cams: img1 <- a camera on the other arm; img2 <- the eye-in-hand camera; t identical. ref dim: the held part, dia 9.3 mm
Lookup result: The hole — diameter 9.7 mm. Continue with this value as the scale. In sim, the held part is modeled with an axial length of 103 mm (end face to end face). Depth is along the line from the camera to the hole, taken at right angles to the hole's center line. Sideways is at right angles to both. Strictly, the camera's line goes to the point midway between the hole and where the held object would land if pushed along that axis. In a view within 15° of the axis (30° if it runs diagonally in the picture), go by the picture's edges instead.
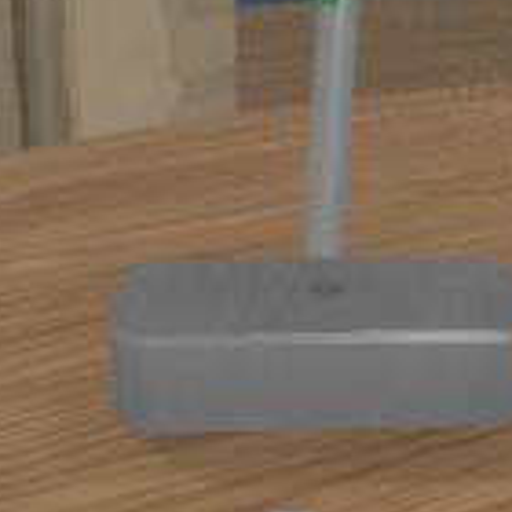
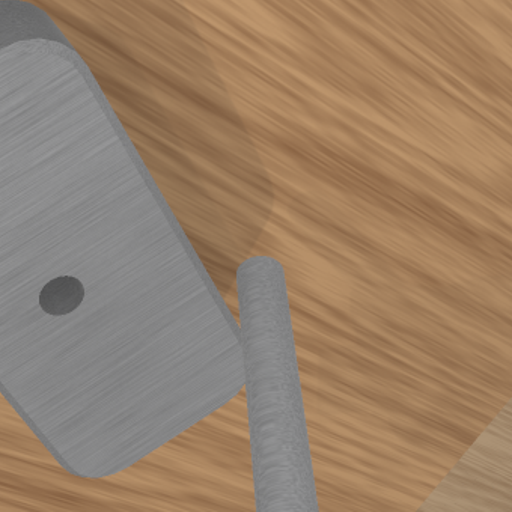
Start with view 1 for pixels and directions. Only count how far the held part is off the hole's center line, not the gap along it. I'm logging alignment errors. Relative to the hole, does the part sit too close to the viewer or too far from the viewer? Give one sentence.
It sits too close to the viewer.
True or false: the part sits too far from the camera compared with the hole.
False
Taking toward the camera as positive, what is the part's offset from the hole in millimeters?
36.0 mm
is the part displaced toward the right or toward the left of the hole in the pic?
toward the left
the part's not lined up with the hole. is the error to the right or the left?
to the left
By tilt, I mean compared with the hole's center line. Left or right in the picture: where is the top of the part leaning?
Right
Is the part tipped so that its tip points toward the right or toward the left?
Its tip points toward the left.
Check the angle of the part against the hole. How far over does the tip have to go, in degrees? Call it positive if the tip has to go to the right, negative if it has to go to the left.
+2.3°
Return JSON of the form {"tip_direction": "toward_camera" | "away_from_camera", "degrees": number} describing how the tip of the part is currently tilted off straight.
{"tip_direction": "toward_camera", "degrees": 20.9}
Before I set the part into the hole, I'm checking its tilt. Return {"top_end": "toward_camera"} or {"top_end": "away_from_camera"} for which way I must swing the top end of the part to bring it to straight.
{"top_end": "toward_camera"}
